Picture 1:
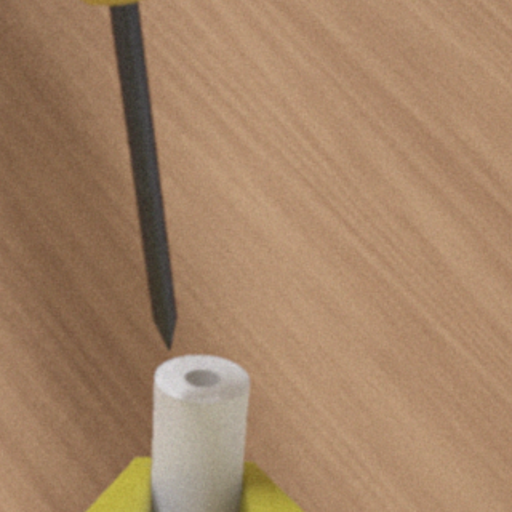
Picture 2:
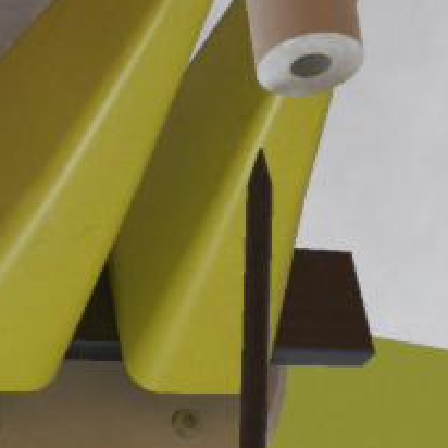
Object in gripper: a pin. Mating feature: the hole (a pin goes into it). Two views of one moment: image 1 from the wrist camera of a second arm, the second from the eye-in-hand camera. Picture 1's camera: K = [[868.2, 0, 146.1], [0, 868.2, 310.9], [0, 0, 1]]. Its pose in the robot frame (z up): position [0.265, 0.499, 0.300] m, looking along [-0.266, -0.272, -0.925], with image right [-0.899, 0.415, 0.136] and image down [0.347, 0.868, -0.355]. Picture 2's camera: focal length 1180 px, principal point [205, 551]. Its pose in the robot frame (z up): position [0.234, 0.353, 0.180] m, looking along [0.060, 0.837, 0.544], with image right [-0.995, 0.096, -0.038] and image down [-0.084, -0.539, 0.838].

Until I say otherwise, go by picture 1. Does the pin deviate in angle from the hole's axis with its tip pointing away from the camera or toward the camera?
Away
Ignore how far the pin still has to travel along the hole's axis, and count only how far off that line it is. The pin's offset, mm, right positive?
-3.8 mm
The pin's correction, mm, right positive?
3.8 mm
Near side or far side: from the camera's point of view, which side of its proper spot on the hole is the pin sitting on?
Near side
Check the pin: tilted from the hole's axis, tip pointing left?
No
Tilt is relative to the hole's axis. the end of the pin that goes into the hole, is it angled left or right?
right
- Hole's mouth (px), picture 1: [202, 378]
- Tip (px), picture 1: [169, 349]
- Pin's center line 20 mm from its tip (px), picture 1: [146, 175]
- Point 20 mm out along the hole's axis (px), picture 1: [211, 216]
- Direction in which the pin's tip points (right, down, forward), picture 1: [0.12, 0.86, 0.49]
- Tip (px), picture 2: [260, 149]
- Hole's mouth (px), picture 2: [310, 65]
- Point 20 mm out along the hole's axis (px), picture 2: [338, 249]
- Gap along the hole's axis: 6.6 mm
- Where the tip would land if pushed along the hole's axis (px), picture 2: [252, 91]
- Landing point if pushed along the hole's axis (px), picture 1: [167, 401]
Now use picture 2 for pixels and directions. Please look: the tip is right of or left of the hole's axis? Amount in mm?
Left, 6.3 mm
